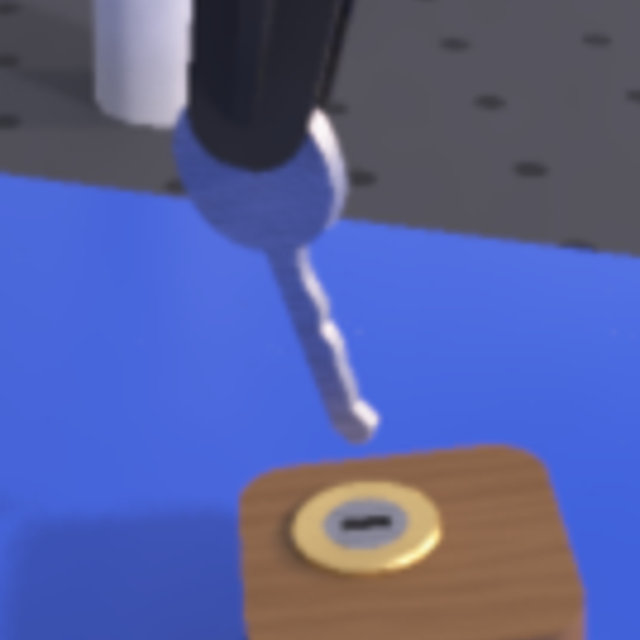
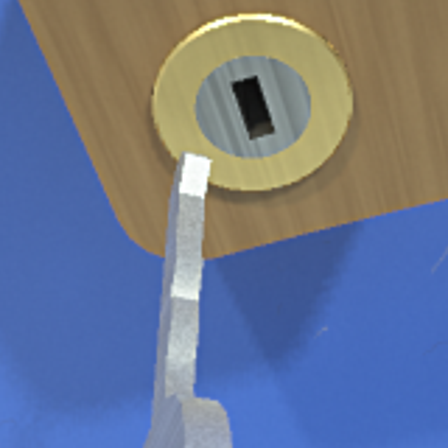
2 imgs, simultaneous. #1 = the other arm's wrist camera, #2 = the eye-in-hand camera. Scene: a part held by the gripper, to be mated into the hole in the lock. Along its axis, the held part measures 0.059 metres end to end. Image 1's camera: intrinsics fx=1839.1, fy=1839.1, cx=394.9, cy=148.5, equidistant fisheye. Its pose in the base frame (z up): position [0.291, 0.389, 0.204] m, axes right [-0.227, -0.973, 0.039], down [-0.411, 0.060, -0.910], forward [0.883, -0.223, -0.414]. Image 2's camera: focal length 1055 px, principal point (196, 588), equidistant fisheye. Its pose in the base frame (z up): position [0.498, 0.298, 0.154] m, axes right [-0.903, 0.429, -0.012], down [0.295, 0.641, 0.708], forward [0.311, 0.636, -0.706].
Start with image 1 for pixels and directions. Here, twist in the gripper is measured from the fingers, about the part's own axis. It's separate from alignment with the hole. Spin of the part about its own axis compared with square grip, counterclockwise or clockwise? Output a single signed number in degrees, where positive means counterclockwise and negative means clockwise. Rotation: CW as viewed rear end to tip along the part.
-12

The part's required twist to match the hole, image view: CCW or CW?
CCW

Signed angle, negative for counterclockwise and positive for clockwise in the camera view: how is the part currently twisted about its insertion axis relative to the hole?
33°

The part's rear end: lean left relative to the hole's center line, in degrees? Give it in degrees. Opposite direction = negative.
15

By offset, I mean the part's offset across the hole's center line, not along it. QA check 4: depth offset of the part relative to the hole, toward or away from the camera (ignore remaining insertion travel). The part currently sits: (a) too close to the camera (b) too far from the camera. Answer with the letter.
b

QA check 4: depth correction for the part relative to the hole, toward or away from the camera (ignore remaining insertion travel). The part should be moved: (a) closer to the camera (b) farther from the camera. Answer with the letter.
a

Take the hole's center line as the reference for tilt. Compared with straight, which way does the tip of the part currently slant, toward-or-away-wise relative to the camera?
Toward the camera

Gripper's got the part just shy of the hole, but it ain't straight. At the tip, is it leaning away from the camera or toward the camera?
Toward

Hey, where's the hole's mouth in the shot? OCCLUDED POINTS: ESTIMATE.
(365, 523)

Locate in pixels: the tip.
(362, 440)

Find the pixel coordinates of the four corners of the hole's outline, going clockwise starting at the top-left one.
(339, 520), (390, 514), (392, 526), (341, 532)

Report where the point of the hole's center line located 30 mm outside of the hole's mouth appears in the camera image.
(351, 354)

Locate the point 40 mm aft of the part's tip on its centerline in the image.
(272, 204)

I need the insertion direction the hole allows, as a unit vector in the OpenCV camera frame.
[0.06, 0.90, 0.42]

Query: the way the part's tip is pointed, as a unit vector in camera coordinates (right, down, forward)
[0.32, 0.90, 0.29]

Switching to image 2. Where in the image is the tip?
(191, 159)

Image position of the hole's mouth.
(253, 107)

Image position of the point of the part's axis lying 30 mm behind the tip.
(175, 394)

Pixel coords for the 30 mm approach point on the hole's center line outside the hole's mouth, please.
(274, 245)

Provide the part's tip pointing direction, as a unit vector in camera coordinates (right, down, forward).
[0.05, -0.92, 0.39]

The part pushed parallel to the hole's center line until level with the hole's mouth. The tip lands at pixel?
(189, 119)

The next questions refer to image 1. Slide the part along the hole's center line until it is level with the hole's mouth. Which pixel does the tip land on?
(367, 495)
